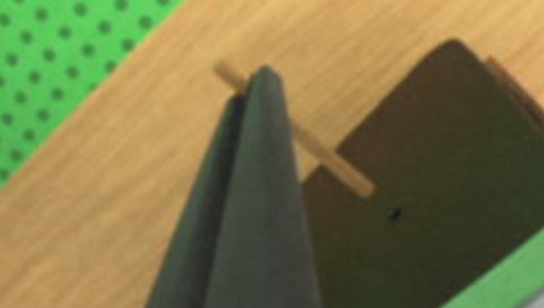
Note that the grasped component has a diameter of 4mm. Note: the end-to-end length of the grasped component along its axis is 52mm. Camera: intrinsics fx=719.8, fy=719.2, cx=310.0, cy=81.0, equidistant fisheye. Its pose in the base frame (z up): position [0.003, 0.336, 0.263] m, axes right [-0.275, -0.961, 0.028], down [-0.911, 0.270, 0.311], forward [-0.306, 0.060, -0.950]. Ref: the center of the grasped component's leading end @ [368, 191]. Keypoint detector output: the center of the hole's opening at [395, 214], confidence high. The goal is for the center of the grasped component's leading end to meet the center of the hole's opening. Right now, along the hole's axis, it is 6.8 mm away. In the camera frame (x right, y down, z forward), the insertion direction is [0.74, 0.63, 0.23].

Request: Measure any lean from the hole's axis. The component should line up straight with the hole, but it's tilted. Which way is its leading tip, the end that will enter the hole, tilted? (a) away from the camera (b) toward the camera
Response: a
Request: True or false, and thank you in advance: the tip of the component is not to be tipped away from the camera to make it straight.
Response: True
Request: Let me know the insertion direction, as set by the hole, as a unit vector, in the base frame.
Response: [-0.85, -0.53, 0.00]
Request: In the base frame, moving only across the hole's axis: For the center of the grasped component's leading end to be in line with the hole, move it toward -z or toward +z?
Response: +z
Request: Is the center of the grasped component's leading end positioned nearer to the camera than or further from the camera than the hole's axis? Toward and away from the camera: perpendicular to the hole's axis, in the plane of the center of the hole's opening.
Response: Further
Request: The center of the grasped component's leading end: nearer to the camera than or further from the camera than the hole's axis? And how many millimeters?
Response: Further, 6.7 mm
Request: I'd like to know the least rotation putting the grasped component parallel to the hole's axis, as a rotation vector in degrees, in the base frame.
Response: [-1, 2, 1]
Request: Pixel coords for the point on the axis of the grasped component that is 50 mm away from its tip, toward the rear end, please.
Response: [221, 68]
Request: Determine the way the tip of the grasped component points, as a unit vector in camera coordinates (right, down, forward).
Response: [0.73, 0.63, 0.27]
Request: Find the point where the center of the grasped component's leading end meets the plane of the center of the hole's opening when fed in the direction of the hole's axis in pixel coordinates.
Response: [387, 206]
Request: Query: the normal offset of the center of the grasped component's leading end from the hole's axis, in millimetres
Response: 6.7 mm
